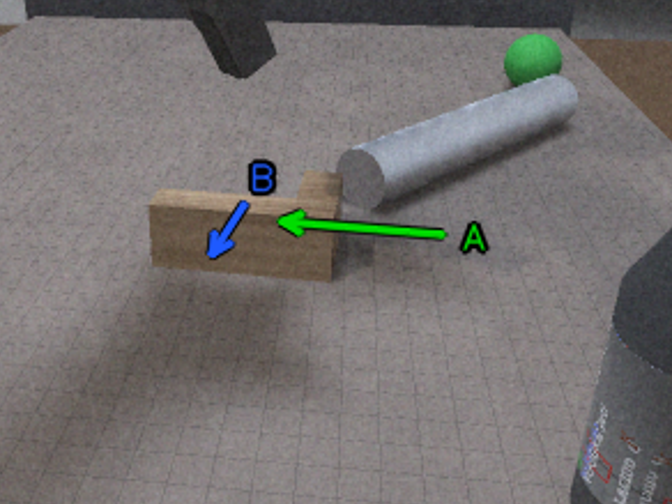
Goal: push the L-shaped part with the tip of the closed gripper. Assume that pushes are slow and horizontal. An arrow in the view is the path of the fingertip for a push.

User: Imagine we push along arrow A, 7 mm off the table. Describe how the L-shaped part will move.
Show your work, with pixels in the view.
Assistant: The push goes from [442, 234] to [282, 221].
In the view, it goes mostly left.
The center of mass is at [265, 228]. Projected to the push's height, it's at [265, 244].
The push's line passes above the center of mass.
Pushing left, above the center of mass, turns it counterclockwise.
Answer: It slides, and turns counterclockwise by about 45° (seen from above).
